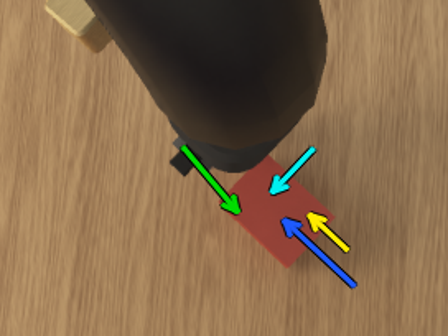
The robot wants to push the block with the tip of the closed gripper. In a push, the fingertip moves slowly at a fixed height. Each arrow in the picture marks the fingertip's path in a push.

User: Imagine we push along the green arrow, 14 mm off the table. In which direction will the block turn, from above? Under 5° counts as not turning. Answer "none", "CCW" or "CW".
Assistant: CCW
